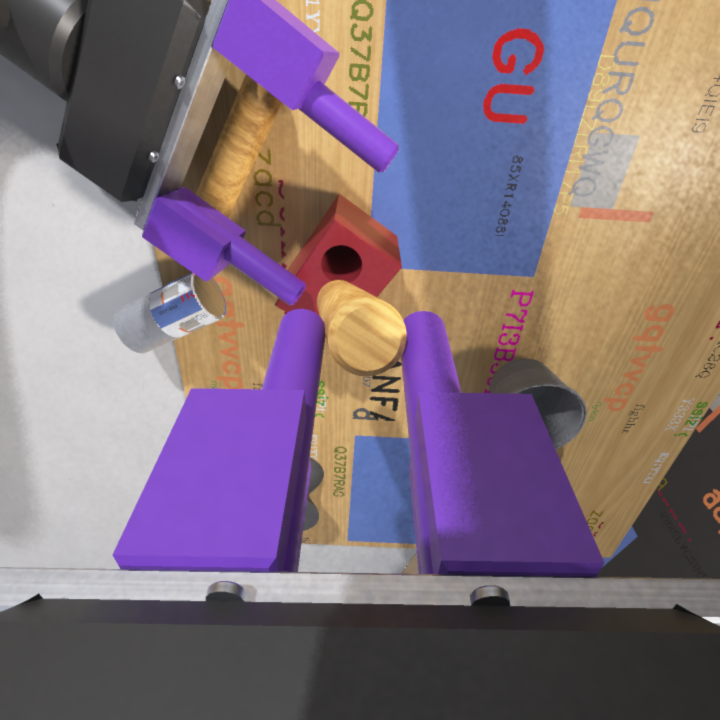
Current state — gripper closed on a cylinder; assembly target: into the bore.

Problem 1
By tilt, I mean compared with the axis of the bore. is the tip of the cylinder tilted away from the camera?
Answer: yes
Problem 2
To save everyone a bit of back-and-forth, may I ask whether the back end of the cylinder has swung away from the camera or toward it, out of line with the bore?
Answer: Toward
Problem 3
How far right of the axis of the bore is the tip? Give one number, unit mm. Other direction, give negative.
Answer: +0.6
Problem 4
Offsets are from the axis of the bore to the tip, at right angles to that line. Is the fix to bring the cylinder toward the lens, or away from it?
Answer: Toward the lens, 4.4 mm.
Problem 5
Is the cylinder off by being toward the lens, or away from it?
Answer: Away from the lens, 4.4 mm.
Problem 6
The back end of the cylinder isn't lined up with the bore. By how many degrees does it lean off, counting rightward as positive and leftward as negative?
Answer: +4.8°
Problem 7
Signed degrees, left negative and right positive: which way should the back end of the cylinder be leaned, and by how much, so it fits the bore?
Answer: -4.8°
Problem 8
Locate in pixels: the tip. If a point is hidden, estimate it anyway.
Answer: (338, 302)
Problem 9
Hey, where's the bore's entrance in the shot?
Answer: (341, 264)
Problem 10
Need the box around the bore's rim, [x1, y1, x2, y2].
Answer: [321, 245, 362, 283]
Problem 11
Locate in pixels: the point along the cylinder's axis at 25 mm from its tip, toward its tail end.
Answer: (343, 307)
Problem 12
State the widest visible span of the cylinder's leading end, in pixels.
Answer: 35
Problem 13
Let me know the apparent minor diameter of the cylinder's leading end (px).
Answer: 35
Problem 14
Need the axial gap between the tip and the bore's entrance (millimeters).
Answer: 32.8
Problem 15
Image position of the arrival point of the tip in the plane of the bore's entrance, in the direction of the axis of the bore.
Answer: (341, 272)
